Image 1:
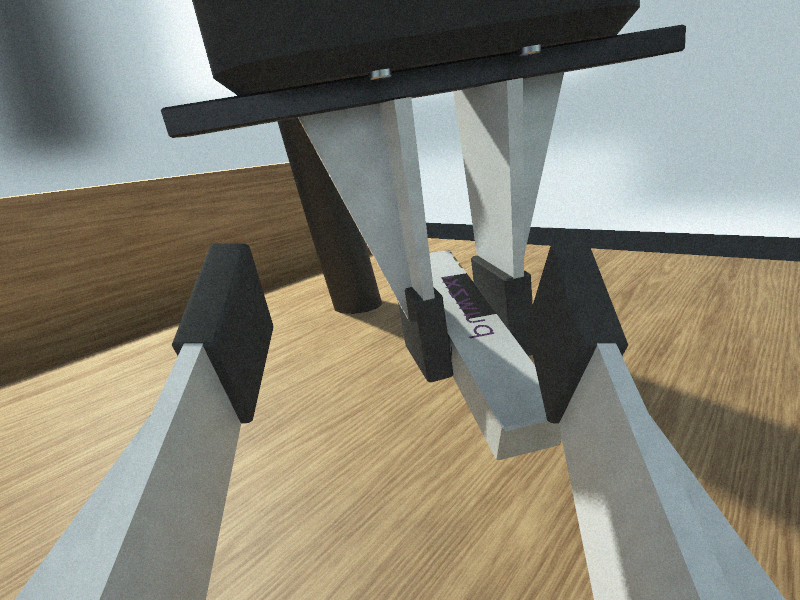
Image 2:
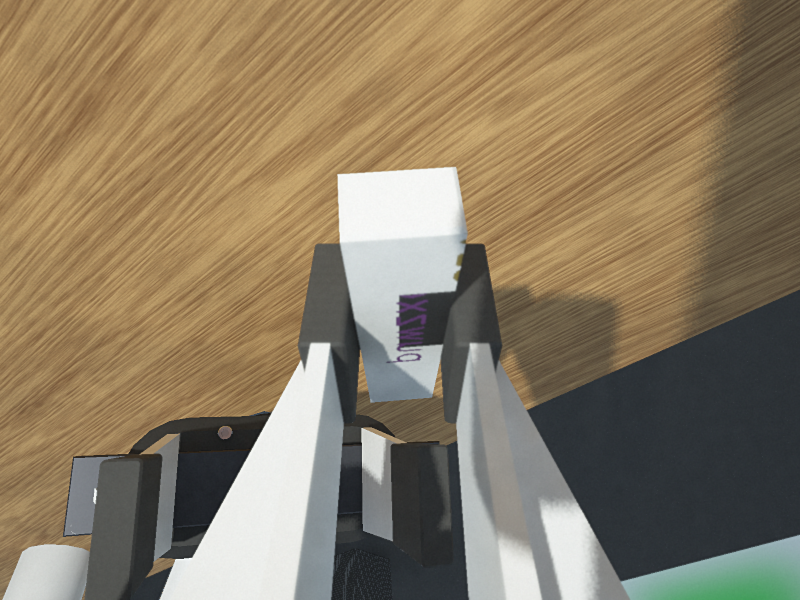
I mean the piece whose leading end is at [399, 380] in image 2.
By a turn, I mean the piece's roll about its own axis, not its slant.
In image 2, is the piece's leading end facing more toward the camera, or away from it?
Away

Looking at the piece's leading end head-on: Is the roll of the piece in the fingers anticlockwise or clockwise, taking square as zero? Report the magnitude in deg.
Clockwise, 5 degrees
